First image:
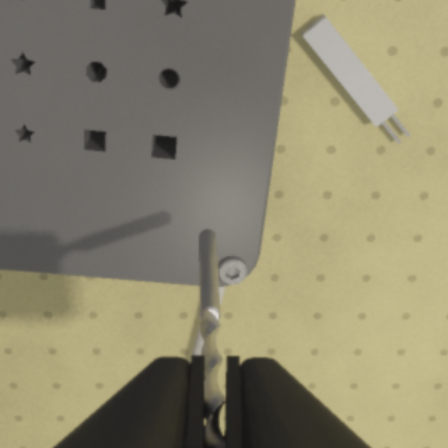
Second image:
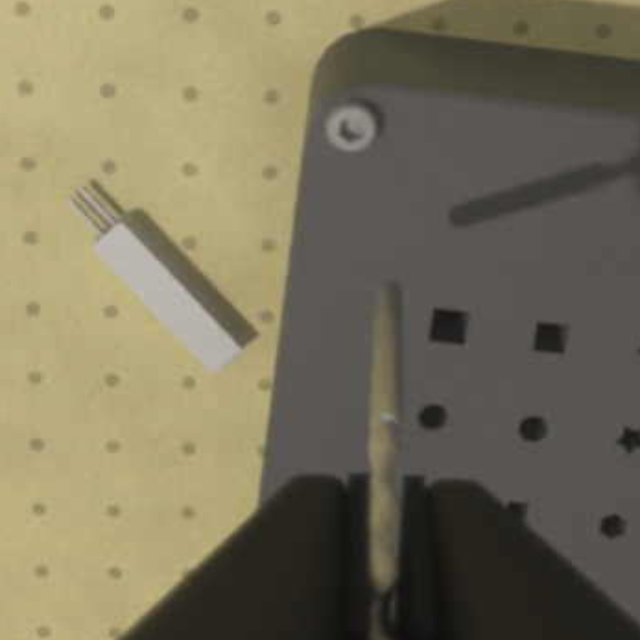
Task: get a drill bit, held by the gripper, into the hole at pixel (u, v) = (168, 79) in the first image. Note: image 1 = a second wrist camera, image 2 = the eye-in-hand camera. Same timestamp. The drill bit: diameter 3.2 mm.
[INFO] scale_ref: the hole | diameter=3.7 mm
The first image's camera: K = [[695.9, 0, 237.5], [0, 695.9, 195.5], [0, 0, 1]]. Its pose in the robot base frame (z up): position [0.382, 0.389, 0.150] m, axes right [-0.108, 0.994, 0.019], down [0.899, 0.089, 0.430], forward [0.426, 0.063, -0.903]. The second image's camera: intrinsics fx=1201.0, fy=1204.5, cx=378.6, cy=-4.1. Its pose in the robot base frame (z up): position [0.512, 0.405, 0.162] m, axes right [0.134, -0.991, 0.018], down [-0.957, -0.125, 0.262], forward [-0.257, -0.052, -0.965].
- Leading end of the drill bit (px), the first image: (207, 235)
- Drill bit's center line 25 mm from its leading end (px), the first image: (210, 313)
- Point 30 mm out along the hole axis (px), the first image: (154, 136)
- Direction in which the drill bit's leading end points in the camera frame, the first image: [-0.06, -0.42, 0.91]
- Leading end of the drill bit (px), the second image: (389, 292)
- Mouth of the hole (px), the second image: (433, 418)
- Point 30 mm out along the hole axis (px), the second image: (450, 586)
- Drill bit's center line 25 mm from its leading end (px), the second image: (386, 425)
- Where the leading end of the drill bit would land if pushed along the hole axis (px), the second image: (386, 238)
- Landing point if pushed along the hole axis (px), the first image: (208, 203)
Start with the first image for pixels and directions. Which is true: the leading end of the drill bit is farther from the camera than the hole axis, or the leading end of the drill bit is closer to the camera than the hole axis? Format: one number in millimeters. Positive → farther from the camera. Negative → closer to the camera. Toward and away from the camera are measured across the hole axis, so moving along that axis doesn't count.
24.5
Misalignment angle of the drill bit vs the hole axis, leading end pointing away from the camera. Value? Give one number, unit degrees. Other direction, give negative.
1
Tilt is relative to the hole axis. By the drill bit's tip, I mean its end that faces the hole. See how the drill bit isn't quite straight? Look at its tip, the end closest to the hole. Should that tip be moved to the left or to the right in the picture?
Right
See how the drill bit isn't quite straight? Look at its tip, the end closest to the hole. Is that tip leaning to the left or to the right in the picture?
Left
